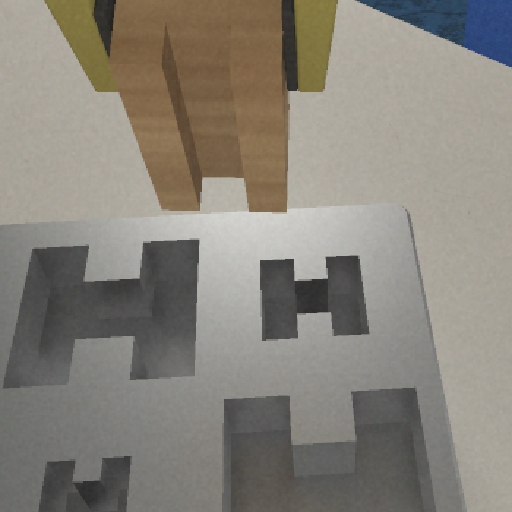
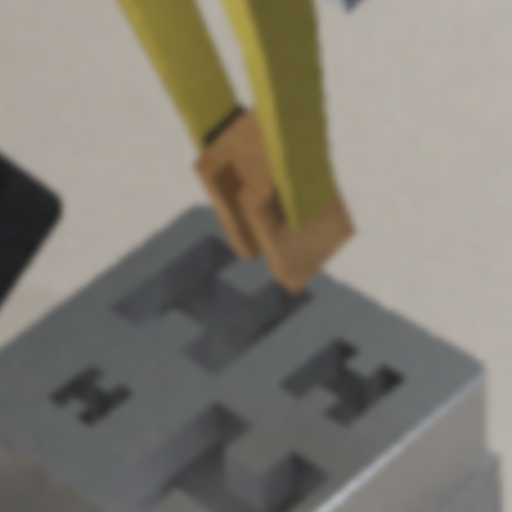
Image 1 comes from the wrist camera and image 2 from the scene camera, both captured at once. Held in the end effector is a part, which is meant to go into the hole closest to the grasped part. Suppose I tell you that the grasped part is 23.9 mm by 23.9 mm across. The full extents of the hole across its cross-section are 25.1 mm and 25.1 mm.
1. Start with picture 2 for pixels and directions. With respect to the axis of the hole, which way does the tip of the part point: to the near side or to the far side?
far side
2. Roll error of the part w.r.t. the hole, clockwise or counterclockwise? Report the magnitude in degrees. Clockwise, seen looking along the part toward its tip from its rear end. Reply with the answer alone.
4° clockwise
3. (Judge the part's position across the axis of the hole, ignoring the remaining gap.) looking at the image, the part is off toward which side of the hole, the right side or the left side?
the left side
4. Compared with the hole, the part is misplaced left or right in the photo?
Left
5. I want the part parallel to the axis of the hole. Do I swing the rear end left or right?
right
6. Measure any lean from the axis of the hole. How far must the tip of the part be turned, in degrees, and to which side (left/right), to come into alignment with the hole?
11 degrees, left
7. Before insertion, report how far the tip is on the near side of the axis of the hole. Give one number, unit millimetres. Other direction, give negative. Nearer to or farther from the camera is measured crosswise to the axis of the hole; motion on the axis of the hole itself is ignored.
-11.9
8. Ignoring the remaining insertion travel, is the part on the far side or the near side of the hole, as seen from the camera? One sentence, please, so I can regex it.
It is on the far side.
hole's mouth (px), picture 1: (312, 296)
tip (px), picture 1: (227, 157)
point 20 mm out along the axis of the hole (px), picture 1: (310, 238)
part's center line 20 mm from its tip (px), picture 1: (216, 92)
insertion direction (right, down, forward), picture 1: [0.01, 0.58, 0.81]
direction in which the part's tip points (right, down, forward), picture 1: [-0.04, 0.30, 0.95]
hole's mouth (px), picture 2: (341, 381)
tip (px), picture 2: (295, 241)
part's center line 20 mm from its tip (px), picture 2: (276, 200)
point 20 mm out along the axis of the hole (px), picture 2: (339, 330)
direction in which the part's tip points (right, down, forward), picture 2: [0.37, 0.56, 0.74]
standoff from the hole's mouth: 42.6 mm
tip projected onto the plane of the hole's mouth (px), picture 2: (302, 352)
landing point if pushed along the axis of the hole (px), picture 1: (247, 295)
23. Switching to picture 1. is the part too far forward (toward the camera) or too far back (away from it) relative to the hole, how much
too far back, 1.9 mm
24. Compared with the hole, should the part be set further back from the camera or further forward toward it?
Further forward
